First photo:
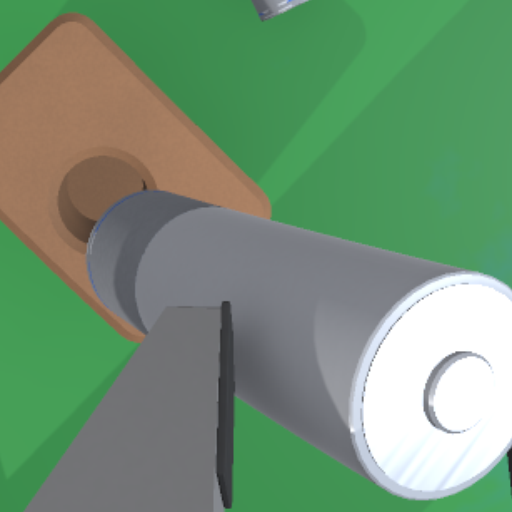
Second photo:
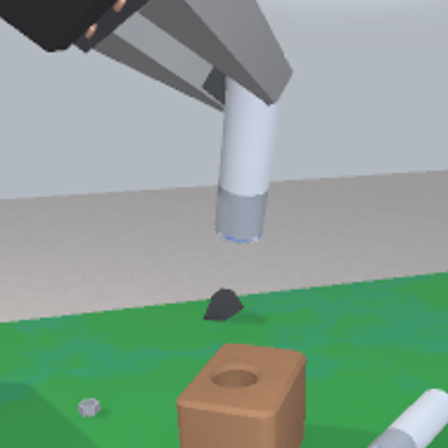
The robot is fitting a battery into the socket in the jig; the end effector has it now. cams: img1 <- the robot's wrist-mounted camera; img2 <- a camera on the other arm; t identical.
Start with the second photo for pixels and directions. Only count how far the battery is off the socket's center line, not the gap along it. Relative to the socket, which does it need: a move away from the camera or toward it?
away
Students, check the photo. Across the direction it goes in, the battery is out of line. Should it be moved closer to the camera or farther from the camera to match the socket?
Farther
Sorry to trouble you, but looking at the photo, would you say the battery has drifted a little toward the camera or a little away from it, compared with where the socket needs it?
toward
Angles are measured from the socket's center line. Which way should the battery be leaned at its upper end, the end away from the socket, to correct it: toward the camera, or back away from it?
Back away from it
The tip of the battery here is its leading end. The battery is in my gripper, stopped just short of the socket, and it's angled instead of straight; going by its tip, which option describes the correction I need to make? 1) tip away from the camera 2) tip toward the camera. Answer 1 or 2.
2
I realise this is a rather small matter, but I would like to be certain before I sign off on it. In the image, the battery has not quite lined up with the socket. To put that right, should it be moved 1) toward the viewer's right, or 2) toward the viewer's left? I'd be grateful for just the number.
2
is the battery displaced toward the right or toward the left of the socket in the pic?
toward the right
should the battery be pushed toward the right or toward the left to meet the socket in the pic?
toward the left
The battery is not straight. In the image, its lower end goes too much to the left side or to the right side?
left
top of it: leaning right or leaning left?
right
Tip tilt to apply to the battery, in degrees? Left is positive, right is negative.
-7°
